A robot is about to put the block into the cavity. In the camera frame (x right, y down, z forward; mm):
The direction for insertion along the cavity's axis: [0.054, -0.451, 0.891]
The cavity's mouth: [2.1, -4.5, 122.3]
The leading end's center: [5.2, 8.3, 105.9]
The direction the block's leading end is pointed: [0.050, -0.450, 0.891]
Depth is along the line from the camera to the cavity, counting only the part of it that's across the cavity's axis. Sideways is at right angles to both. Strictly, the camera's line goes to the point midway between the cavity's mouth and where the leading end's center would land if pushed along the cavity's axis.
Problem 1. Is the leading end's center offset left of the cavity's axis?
no
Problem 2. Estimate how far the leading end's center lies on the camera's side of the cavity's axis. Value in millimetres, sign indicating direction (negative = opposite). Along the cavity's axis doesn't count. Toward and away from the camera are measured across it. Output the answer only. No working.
-3.8
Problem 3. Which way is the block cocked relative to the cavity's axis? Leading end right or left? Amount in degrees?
0°
